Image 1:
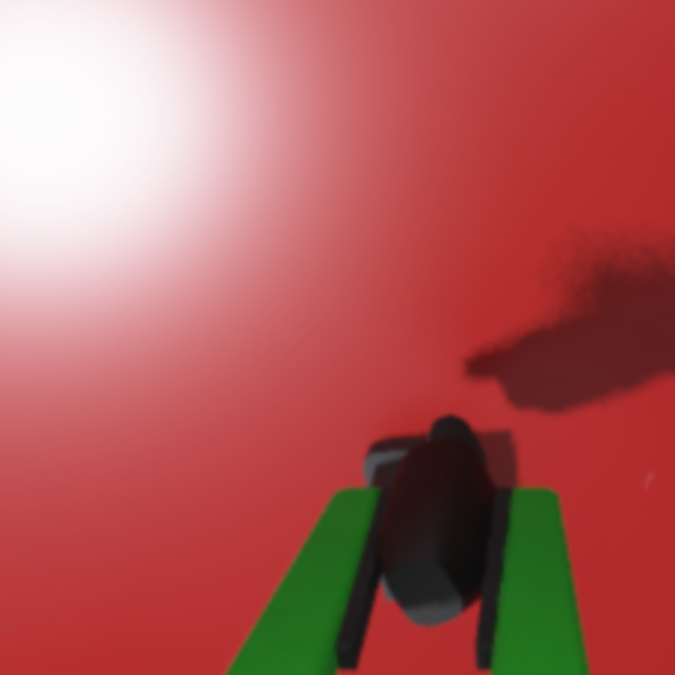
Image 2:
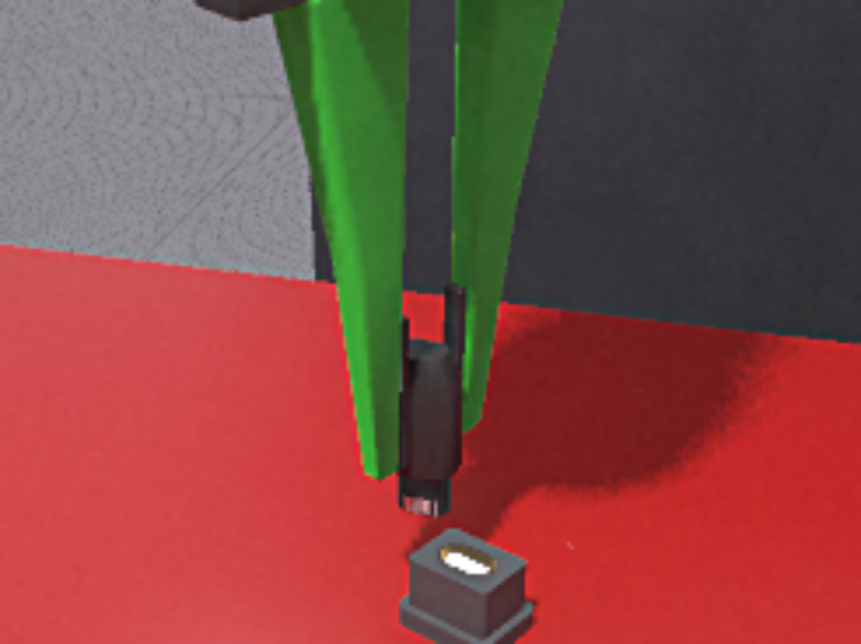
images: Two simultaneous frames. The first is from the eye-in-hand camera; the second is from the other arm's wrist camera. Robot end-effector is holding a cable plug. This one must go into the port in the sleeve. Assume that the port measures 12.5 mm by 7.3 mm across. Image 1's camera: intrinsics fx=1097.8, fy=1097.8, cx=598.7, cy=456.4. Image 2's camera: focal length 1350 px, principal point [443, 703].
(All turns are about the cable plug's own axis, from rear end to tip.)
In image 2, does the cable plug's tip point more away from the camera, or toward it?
Away

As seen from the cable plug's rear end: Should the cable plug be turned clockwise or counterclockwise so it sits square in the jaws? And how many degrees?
23° clockwise

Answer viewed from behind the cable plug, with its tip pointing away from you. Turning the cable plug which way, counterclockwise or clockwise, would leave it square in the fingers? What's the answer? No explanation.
Clockwise
